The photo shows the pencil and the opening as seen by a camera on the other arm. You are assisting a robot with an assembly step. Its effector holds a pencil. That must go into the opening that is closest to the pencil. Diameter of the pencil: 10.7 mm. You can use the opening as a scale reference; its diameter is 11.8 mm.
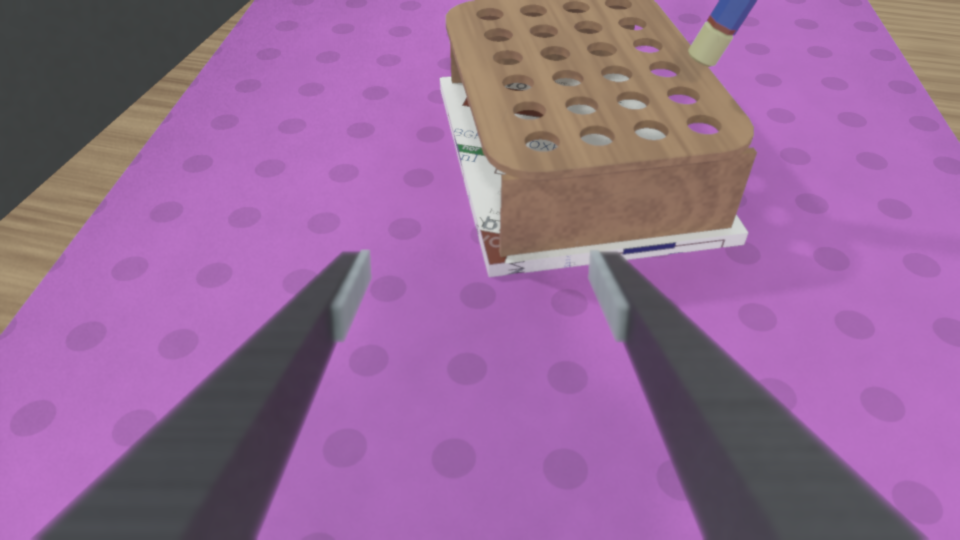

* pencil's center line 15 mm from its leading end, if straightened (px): (710, 18)

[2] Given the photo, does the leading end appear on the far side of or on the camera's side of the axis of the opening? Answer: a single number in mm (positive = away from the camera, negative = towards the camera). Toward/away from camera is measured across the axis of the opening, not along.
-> -0.2
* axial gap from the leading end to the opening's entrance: 14.6 mm
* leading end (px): (700, 59)
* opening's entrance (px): (683, 95)
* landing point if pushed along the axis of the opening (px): (691, 96)

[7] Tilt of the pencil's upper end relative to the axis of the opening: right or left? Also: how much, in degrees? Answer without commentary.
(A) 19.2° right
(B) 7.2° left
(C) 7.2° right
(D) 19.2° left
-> A

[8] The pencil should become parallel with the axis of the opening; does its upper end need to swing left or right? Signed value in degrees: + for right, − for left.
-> -19.2
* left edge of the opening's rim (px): (666, 92)
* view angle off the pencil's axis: 73.9°
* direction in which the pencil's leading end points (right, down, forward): [-0.36, 0.69, 0.62]

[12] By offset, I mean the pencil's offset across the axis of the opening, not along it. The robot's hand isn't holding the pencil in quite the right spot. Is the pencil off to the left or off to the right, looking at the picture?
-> It's off to the right.

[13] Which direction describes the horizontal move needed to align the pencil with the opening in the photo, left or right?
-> Left
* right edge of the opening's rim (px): (699, 97)

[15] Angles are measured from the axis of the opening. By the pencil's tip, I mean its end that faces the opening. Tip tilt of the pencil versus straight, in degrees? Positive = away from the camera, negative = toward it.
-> -10.1°

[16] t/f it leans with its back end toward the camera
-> false
